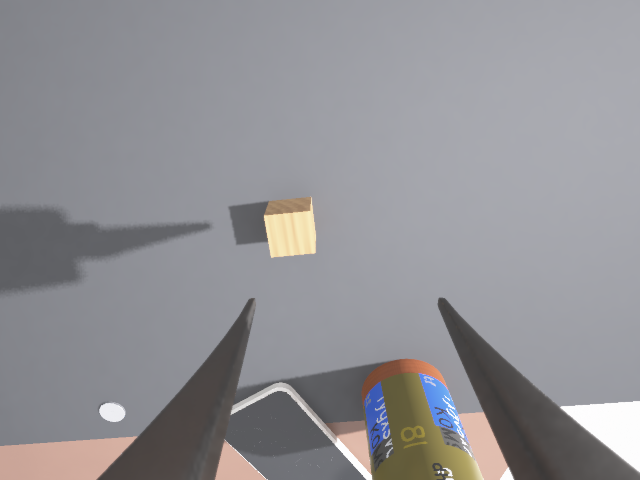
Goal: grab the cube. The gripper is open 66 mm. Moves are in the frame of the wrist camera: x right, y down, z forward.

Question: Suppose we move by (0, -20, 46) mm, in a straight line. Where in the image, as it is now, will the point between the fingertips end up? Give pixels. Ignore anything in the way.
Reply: (340, 244)

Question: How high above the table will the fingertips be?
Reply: 65 mm

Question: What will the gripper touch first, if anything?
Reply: Nothing

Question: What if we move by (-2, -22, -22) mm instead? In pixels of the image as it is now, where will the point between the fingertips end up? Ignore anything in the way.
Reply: (345, 239)

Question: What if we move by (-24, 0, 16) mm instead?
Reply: (285, 295)

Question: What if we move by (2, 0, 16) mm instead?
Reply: (348, 295)
